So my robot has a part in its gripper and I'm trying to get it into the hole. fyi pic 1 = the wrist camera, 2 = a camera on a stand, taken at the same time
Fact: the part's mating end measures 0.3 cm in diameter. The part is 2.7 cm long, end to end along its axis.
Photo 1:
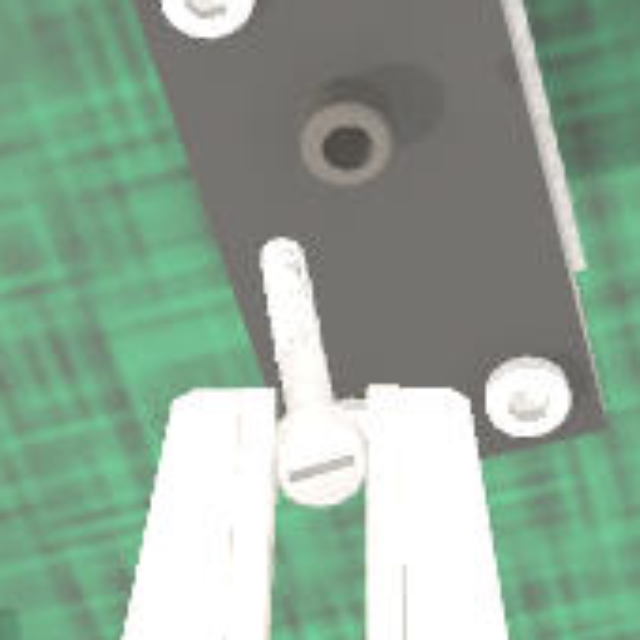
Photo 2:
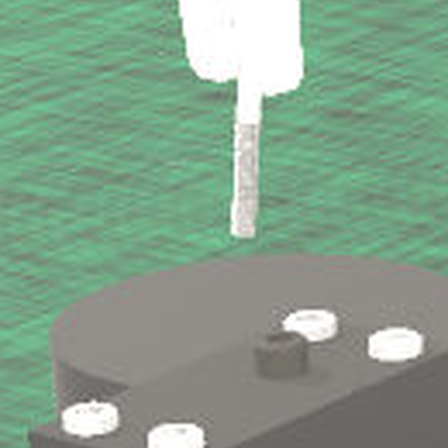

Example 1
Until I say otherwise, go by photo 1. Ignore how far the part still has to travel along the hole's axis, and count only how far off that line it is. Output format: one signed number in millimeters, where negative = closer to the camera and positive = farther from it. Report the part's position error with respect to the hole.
1.0
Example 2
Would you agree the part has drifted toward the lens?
No
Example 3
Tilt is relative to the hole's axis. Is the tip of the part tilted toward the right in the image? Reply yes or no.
no
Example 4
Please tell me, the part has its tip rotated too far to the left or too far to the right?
Too far to the left.
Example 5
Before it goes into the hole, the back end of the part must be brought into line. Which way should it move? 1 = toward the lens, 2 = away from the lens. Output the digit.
2
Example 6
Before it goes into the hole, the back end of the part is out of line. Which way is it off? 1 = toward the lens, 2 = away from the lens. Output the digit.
1
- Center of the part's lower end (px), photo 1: (282, 256)
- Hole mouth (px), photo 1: (348, 148)
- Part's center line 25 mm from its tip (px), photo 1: (318, 450)
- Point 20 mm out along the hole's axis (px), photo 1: (358, 298)
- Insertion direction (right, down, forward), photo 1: [-0.02, -0.58, 0.82]
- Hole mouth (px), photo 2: (280, 338)
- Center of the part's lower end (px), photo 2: (243, 233)
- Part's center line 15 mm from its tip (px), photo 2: (248, 116)
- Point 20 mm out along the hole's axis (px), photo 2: (269, 182)
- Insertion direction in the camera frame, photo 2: [0.07, 0.91, 0.41]
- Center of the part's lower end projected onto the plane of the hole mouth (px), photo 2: (250, 331)
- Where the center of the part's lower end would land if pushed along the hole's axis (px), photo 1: (280, 163)
